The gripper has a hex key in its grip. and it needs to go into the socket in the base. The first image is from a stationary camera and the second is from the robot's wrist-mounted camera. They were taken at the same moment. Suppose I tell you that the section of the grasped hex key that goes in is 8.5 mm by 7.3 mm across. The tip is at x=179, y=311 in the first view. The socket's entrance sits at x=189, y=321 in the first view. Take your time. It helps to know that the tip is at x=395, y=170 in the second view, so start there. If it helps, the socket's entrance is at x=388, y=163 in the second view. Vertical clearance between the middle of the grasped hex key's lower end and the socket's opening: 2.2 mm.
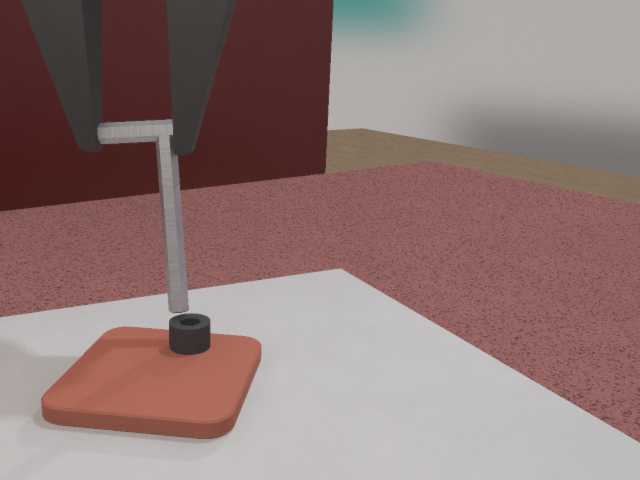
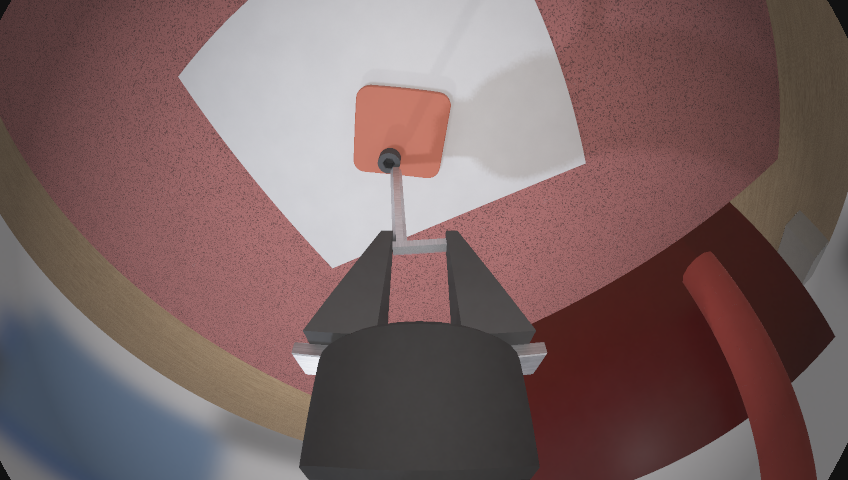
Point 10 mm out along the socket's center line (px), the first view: x=189, y=298
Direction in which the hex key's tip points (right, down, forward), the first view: [0.05, 0.99, 0.11]
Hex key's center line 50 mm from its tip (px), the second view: x=398, y=217
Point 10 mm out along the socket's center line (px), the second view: x=387, y=169
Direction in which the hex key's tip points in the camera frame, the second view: [-0.09, -0.75, 0.65]
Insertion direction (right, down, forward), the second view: [0.00, -0.63, 0.78]
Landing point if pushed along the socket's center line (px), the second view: x=396, y=169
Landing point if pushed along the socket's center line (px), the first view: x=179, y=316
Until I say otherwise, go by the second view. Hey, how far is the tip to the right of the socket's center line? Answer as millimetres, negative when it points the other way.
6
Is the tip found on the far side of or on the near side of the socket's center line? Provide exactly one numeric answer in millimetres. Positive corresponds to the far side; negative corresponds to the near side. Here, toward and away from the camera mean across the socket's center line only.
4
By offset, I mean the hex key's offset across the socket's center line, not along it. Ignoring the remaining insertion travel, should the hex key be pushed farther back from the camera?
No.
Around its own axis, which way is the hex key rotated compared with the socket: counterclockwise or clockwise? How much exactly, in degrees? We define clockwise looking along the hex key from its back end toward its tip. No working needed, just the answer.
Counterclockwise, 7°
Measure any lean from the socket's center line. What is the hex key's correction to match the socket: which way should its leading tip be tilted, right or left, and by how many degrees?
Right, 7 degrees
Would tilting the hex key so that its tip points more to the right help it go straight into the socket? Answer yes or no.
yes
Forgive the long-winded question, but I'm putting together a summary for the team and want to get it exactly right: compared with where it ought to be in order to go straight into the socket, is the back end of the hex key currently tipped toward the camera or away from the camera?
Away
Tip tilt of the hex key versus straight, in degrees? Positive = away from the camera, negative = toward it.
-9°
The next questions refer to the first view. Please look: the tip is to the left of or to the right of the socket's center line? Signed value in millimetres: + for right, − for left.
-4
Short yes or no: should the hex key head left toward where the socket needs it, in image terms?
No
